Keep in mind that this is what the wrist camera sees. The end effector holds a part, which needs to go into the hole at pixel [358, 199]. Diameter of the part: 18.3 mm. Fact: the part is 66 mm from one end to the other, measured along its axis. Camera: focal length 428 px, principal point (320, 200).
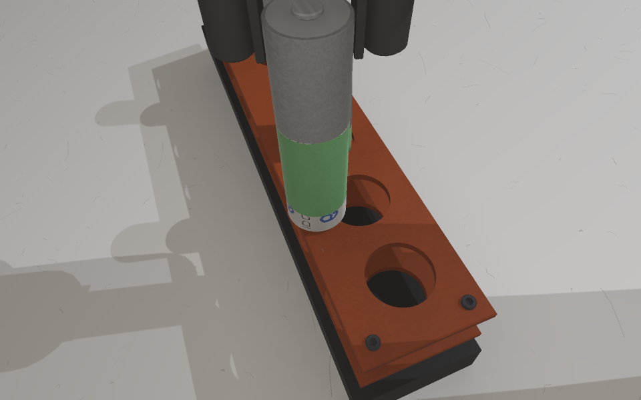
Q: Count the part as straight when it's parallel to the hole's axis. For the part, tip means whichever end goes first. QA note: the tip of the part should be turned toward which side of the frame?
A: Right

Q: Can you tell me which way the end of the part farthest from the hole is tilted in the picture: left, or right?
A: Right

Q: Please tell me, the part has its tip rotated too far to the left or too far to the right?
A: Too far to the left.

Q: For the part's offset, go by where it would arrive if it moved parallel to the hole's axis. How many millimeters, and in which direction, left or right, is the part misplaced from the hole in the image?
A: 13.4 mm, left

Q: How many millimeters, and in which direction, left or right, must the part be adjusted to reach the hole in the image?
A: 13.4 mm, right

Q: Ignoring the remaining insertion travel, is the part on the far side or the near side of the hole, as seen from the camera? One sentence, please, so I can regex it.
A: It is on the near side.

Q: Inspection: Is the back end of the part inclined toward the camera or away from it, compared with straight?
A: The back end is inclined 2° away from the camera.
